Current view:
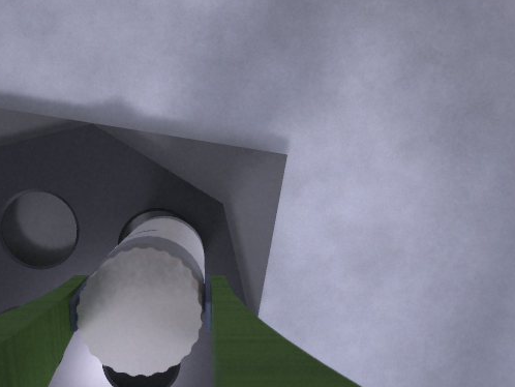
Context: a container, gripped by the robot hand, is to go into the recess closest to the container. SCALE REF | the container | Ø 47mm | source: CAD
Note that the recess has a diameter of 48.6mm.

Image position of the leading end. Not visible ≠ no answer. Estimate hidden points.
(165, 253)

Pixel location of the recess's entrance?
(158, 248)

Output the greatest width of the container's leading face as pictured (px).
71 px

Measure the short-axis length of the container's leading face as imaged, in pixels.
69 px

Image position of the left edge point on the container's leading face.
(130, 253)

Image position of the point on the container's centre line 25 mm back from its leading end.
(160, 264)

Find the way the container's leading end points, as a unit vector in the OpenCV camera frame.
[0.00, -0.10, 0.99]

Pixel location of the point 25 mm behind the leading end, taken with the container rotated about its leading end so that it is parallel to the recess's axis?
(160, 264)

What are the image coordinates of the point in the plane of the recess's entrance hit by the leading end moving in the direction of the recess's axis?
(167, 248)

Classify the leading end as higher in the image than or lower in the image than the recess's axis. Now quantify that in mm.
0 mm

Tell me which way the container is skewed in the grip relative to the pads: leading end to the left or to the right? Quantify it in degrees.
0°

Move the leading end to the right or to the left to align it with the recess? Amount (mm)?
left, 6 mm
